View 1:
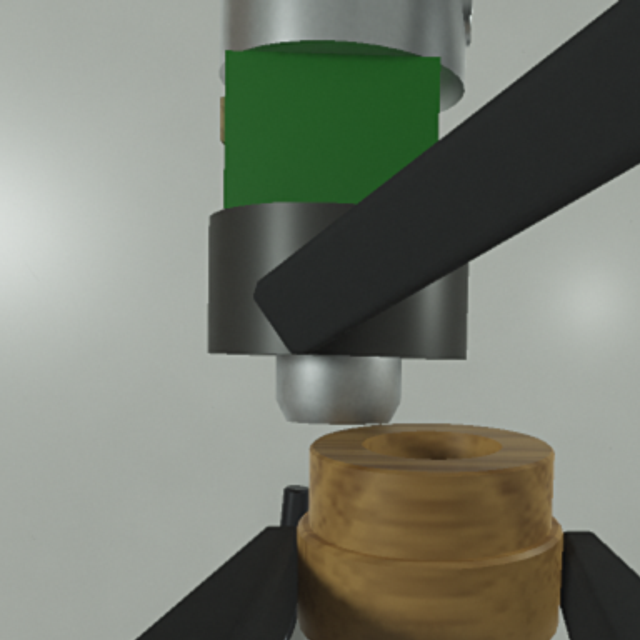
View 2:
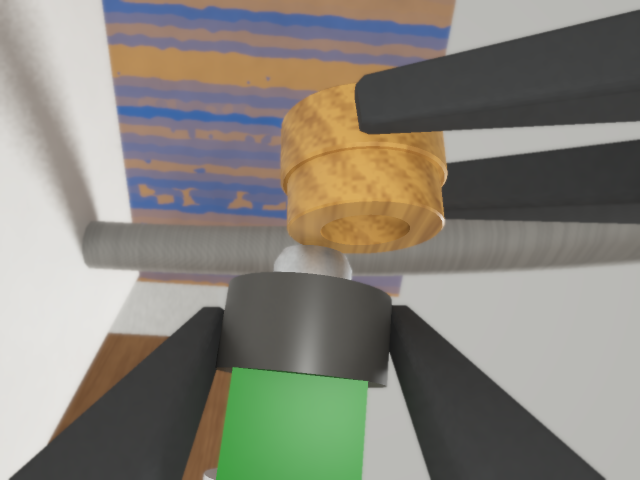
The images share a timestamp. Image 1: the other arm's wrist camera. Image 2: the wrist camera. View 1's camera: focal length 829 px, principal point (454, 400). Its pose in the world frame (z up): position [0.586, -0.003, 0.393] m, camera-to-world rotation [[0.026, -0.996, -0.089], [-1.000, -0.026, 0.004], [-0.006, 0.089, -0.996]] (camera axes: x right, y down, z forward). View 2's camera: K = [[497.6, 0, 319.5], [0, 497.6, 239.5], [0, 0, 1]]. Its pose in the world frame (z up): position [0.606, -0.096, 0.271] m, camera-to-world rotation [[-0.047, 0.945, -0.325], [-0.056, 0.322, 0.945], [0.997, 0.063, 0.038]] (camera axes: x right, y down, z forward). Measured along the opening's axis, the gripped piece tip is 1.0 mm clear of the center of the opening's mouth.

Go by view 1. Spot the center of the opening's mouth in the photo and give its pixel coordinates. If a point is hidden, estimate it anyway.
(432, 444)
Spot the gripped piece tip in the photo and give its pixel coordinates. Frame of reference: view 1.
(338, 421)
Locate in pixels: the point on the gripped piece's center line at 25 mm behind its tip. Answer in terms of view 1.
(341, 246)
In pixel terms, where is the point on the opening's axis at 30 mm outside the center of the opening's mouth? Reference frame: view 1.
(437, 212)
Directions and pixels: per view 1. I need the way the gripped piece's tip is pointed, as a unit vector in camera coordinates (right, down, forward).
[-0.02, 1.00, 0.04]
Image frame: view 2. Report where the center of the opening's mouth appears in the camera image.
(365, 231)
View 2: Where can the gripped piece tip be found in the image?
(314, 255)
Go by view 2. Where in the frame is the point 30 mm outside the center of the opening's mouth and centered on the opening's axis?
(371, 381)
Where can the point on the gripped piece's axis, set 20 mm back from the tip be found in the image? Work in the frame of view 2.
(305, 342)
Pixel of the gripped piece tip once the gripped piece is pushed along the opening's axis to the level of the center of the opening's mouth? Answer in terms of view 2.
(314, 251)
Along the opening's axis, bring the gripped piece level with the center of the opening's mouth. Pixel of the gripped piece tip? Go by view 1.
(338, 427)
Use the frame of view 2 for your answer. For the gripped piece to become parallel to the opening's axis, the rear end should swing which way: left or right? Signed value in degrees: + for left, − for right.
-6
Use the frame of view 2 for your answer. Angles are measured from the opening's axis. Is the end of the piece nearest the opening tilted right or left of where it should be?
right
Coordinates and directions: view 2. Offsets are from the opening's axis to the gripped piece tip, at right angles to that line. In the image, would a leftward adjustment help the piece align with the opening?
No
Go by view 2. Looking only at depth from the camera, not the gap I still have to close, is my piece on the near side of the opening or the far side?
It's on the far side.
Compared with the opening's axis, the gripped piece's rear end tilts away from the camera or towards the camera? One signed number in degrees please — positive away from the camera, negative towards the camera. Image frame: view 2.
0
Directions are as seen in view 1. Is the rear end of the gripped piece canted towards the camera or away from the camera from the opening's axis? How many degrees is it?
6 degrees away
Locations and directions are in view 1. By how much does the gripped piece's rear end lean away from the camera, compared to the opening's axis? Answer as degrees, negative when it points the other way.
6
